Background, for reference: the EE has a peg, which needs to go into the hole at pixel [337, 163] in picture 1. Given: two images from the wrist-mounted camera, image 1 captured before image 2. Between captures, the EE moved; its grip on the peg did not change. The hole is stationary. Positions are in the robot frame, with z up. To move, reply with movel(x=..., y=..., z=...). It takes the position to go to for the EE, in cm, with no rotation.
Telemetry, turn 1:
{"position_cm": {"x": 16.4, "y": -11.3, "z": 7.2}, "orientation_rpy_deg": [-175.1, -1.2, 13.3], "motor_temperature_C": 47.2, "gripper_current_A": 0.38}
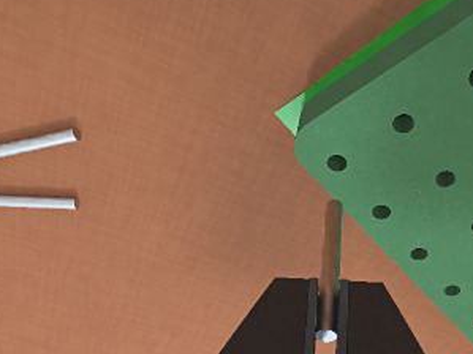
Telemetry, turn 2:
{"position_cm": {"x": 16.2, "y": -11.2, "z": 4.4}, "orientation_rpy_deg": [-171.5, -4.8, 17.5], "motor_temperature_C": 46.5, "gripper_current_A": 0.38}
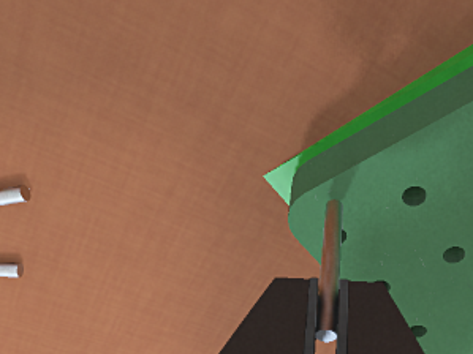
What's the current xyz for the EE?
{"x": 16.2, "y": -11.2, "z": 4.4}
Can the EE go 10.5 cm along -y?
movel(x=16.2, y=-21.7, z=4.4)
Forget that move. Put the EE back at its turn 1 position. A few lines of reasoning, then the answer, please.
Now at {"x": 16.2, "y": -11.2, "z": 4.4}
Move by {"x": 0.2, "y": -0.1, "z": 2.8}
x: 16.2 + 0.2 = 16.4
y: -11.2 - 0.1 = -11.3
z: 4.4 + 2.8 = 7.2
Final answer: movel(x=16.4, y=-11.3, z=7.2)
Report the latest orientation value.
[-171.5, -4.8, 17.5]
